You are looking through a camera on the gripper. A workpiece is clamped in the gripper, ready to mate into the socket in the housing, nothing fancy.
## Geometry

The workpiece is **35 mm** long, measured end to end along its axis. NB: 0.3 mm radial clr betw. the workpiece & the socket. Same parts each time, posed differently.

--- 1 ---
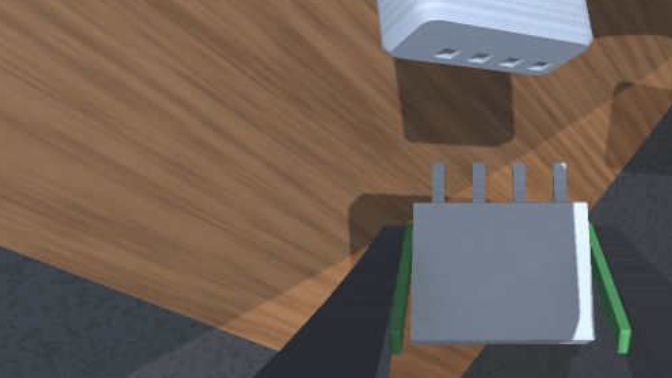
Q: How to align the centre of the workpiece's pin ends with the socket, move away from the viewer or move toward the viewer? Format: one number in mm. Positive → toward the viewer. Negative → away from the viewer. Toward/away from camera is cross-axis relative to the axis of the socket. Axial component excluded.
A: -0.6
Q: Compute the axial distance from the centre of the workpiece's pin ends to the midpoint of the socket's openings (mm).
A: 22.5 mm

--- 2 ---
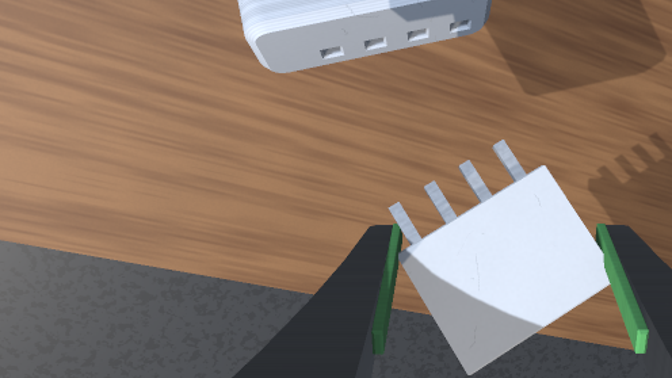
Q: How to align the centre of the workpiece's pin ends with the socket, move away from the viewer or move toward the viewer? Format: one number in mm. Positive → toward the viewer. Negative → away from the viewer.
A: +14.9
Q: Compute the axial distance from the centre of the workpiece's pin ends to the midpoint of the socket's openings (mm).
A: 23.5 mm

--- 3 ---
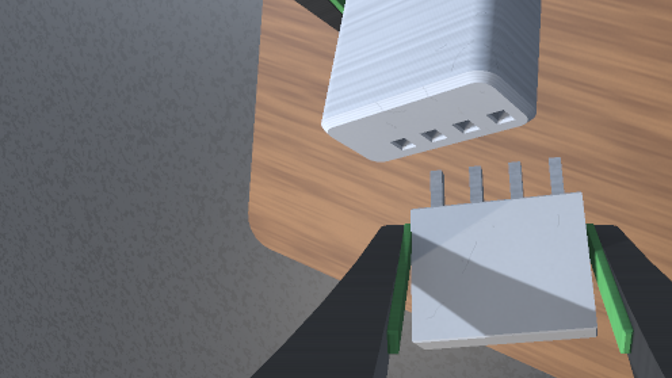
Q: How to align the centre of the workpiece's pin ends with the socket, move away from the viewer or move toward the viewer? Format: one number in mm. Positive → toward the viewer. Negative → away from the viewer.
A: +5.5
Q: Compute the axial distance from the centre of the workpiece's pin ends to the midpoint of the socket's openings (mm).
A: 4.0 mm

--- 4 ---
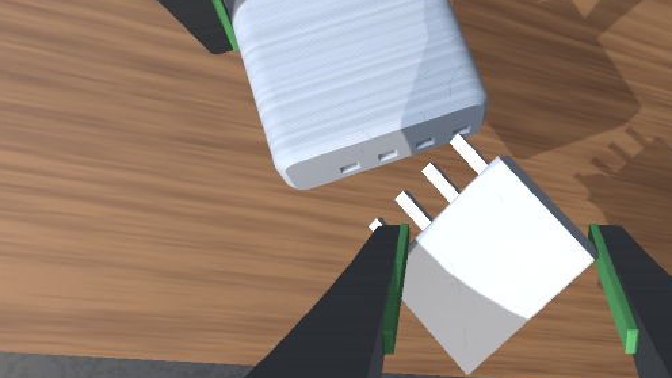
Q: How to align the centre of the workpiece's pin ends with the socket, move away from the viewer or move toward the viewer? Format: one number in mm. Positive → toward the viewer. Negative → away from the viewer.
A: -3.7
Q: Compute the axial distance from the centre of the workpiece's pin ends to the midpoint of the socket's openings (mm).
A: 8.0 mm

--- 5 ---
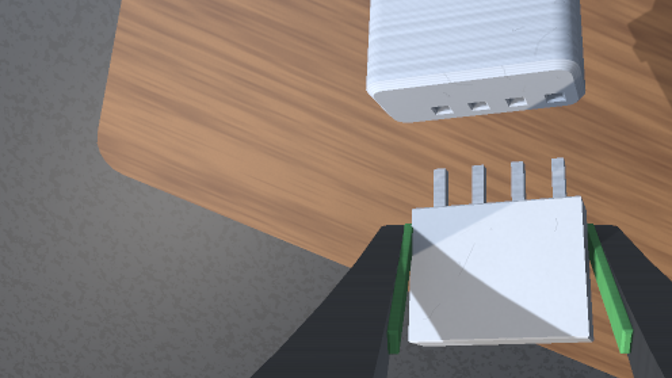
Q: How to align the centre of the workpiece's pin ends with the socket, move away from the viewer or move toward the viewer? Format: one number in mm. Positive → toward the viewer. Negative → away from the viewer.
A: -0.3
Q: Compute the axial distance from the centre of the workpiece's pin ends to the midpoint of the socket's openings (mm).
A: 13.6 mm

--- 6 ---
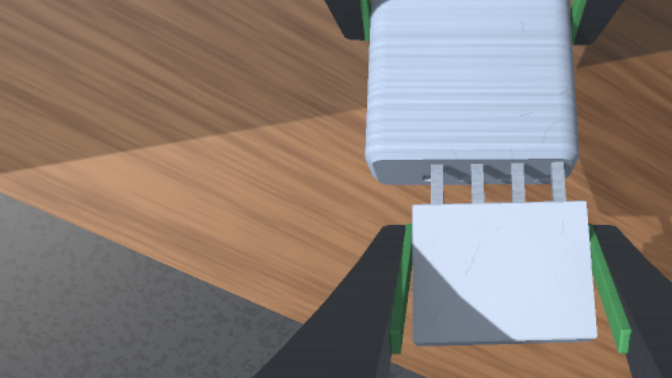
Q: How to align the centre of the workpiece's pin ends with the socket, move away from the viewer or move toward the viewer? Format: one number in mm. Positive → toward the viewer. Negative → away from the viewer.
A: -9.3
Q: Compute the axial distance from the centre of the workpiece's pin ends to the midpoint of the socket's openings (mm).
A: 0.4 mm

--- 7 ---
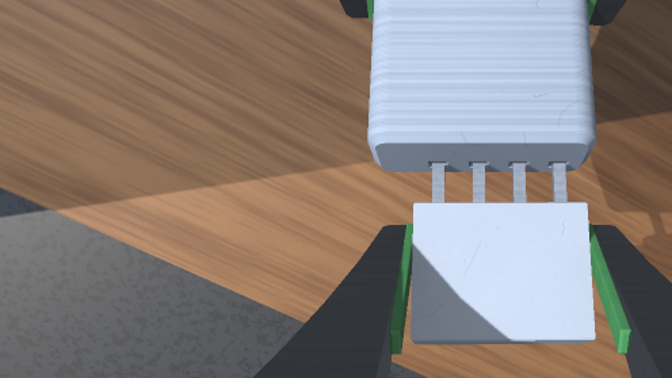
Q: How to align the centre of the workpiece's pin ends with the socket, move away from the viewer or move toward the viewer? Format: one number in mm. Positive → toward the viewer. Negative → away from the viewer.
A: 0.0
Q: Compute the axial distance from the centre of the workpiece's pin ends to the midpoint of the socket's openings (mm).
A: 0.1 mm

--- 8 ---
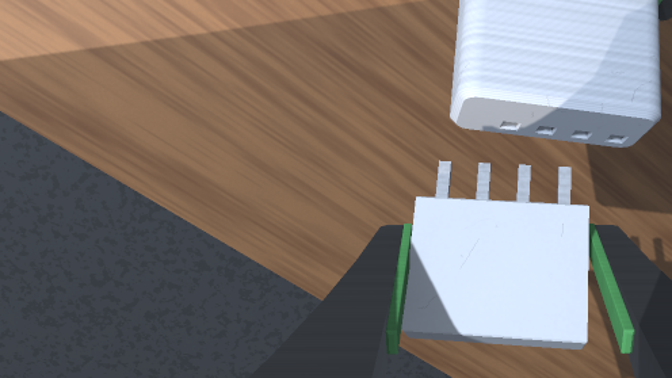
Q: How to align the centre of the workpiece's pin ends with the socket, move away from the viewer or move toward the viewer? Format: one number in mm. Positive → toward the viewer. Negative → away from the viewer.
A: -9.4
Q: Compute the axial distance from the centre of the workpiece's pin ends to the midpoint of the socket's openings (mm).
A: 11.7 mm
